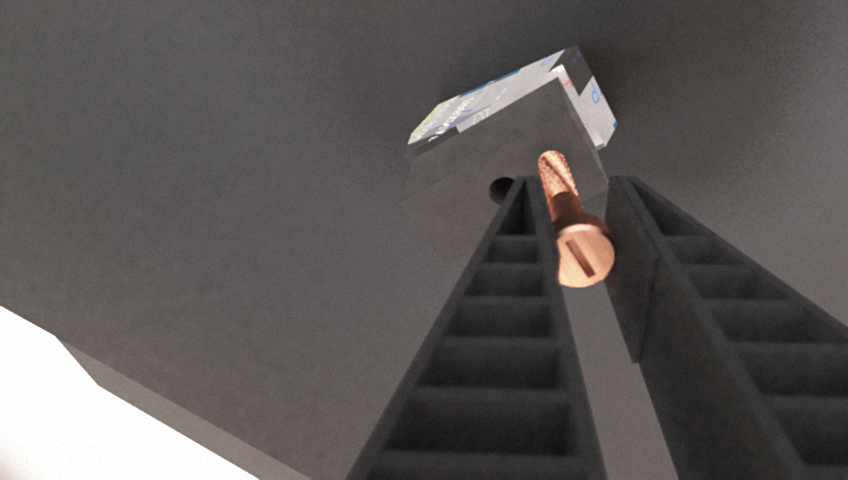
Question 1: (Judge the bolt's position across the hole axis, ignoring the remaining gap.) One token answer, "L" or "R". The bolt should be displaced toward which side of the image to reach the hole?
L
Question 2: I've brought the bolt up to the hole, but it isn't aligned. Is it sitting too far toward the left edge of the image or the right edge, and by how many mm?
The right edge, 10.6 mm
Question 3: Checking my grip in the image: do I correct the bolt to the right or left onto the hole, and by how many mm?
Left, 10.6 mm
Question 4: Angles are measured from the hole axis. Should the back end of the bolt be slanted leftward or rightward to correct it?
It should be slanted leftward.
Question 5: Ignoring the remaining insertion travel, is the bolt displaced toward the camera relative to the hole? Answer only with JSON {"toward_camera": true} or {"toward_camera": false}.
{"toward_camera": true}
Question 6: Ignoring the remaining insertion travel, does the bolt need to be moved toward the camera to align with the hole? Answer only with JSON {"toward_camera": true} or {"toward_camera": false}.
{"toward_camera": false}
